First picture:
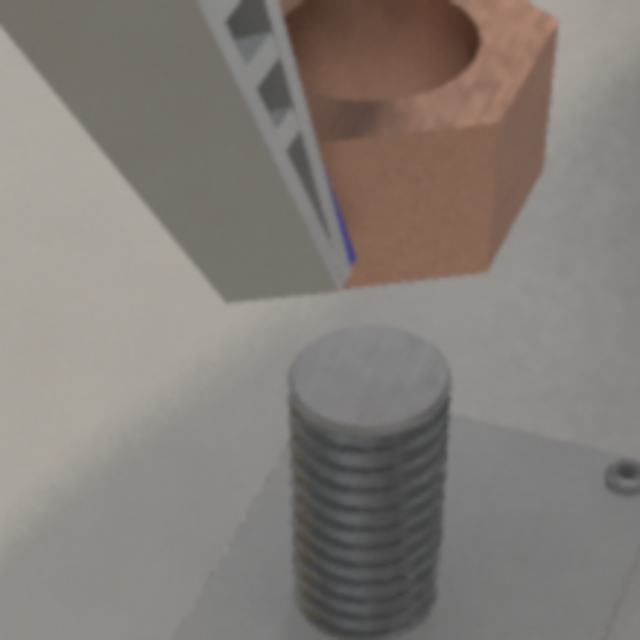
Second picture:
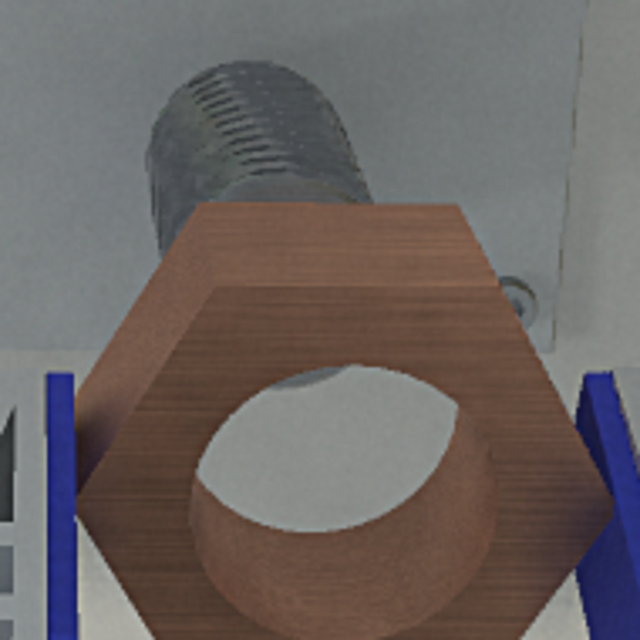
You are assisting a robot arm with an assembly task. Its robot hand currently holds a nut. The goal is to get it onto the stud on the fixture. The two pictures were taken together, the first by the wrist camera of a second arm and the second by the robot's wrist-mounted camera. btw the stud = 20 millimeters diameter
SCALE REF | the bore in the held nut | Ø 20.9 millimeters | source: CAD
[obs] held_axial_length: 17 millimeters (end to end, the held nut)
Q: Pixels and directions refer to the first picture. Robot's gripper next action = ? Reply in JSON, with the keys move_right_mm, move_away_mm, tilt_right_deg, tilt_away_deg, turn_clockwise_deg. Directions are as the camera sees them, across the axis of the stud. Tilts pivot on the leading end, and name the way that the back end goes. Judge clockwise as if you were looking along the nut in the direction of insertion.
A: {"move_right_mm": 0.1, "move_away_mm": 0.2, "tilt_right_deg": 0, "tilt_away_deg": 0, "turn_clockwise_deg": 0}

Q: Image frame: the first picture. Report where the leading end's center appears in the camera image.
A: (371, 191)

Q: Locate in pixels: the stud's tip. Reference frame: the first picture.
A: (369, 374)

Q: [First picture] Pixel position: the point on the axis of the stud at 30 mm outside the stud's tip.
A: (373, 146)

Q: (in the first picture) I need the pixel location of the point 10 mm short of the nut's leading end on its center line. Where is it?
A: (373, 105)

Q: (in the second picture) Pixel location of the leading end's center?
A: (316, 406)

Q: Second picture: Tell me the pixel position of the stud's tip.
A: (282, 287)

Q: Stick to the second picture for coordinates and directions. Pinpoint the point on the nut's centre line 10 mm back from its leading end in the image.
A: (332, 463)

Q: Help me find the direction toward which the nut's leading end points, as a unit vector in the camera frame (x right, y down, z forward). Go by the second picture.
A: [0.00, -0.38, 0.93]

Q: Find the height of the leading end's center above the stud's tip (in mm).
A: 24.7

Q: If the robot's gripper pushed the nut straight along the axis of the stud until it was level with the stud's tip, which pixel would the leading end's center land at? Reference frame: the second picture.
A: (284, 287)

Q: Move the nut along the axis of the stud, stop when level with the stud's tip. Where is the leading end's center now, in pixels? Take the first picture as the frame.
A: (368, 375)
